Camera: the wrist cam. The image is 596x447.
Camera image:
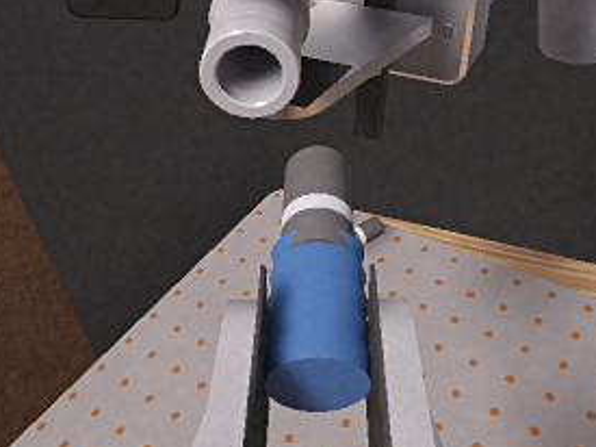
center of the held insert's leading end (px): (318, 171)
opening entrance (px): (249, 76)
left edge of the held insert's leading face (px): (287, 169)
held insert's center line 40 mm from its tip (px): (317, 350)
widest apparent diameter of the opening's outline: 67 px
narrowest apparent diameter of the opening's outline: 58 px
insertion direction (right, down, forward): [-0.02, -0.47, 0.88]
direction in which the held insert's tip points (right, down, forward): [-0.02, -0.47, 0.88]
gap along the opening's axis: 8.5 mm
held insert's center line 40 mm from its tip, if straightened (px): (317, 350)
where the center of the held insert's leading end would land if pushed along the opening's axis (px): (318, 145)
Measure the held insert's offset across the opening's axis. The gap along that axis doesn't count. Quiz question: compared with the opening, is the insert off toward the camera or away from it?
Away from it
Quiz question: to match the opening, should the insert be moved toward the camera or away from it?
Toward it
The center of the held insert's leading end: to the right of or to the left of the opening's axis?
right
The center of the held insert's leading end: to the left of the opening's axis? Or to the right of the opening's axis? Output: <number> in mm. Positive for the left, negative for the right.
-14.1
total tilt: 0 degrees
